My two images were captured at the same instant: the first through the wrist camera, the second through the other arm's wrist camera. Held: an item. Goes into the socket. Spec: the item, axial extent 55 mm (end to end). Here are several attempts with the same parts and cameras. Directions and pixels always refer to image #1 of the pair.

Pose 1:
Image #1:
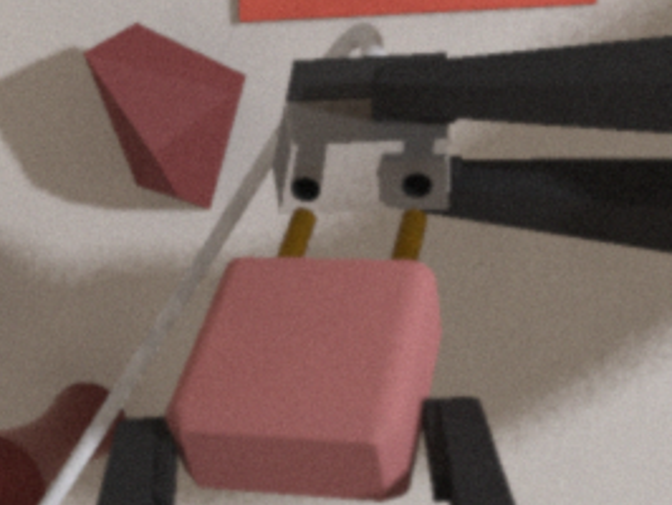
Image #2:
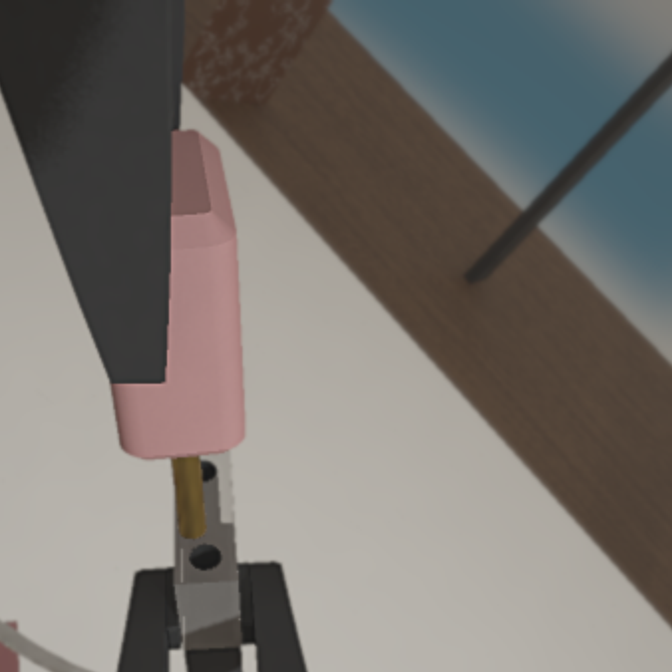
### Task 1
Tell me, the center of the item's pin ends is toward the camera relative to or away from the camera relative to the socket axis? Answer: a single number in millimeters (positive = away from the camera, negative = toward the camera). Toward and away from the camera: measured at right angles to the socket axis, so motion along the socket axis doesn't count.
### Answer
+2
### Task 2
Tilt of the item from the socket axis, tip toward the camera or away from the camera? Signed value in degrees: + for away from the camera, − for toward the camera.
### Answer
-2
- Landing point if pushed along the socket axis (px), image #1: [361, 197]

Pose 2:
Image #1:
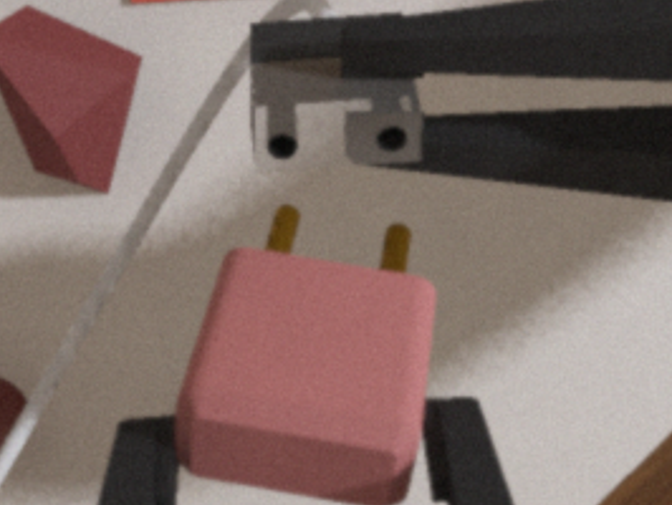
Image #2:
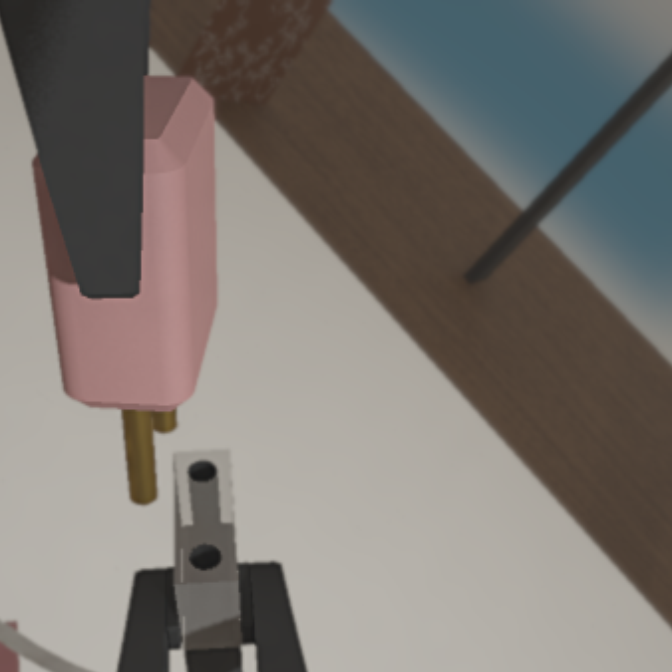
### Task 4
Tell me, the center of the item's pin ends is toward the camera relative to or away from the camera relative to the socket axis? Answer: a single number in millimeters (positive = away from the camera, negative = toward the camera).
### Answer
+7
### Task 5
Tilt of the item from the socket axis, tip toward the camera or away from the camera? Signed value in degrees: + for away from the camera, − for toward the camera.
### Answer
+2
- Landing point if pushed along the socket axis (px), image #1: [338, 175]

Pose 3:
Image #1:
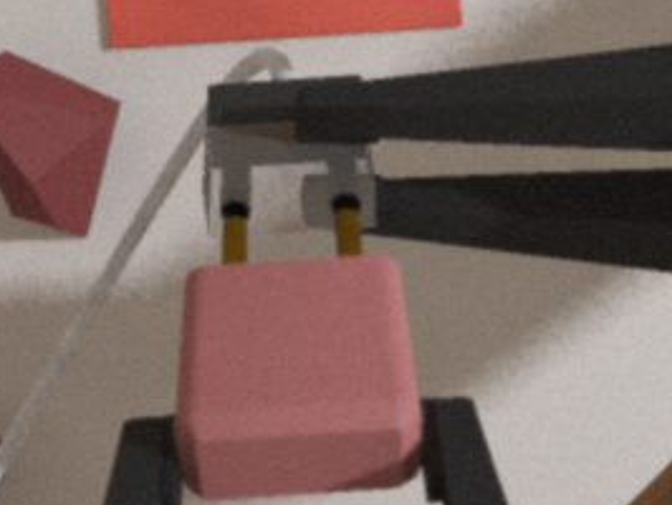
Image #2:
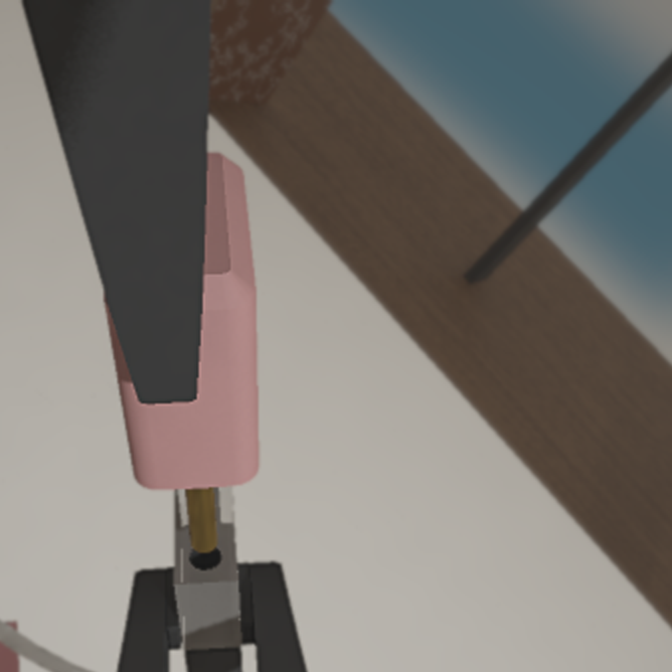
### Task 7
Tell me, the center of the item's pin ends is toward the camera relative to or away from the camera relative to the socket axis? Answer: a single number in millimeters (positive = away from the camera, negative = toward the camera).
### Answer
0
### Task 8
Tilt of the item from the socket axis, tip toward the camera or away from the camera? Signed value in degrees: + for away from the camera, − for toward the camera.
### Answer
0
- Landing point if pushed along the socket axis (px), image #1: [290, 209]

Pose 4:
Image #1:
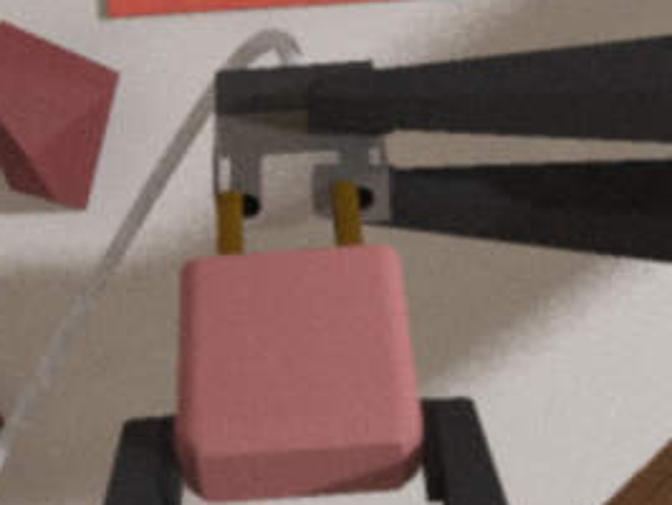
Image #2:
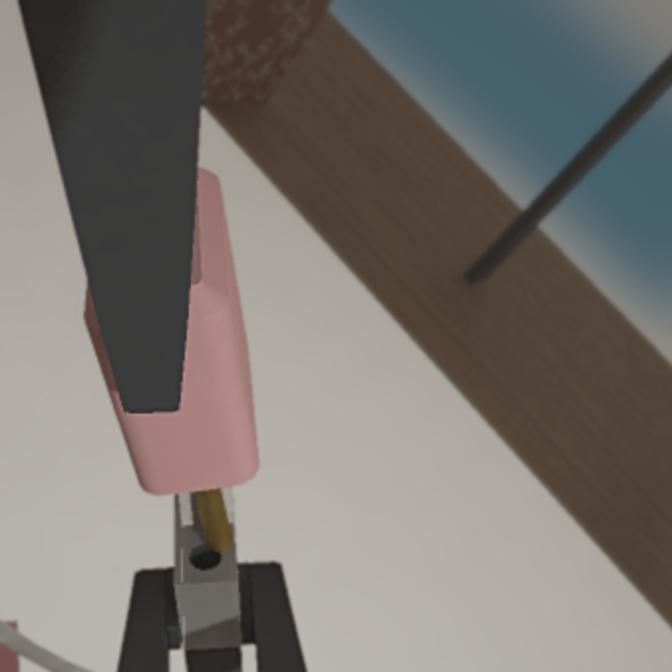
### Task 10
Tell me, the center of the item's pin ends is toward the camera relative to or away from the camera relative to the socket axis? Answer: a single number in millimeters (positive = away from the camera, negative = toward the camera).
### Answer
-2
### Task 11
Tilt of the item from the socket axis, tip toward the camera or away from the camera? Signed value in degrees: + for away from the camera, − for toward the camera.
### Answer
-6
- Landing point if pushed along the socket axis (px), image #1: [286, 191]
